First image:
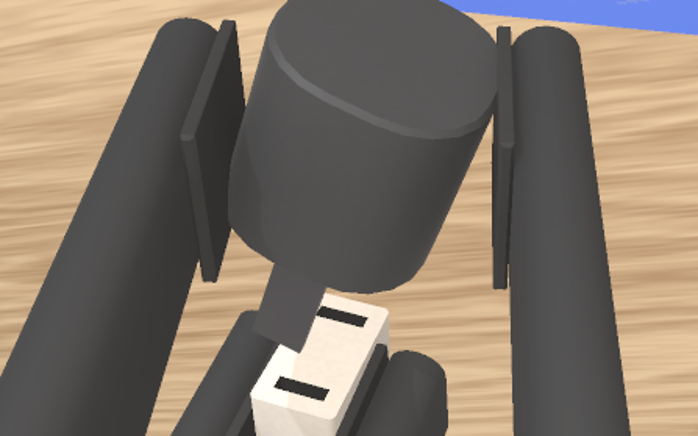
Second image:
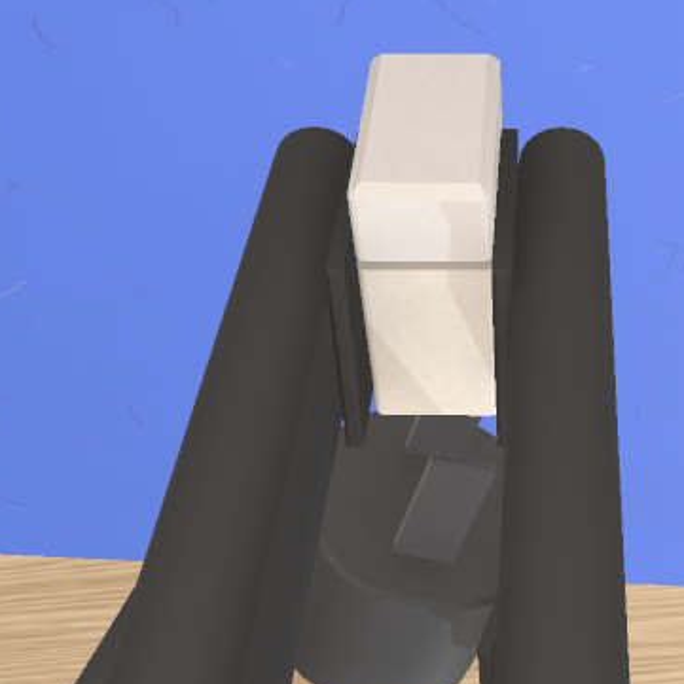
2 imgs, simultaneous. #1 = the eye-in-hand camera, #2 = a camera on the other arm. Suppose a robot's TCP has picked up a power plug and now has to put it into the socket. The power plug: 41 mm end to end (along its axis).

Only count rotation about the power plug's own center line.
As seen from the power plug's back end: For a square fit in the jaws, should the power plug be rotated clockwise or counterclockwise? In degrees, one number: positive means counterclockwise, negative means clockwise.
17
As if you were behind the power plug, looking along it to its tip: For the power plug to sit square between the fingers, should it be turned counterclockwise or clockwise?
counterclockwise
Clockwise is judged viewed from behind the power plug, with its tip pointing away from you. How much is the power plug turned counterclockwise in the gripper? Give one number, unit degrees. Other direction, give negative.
-17
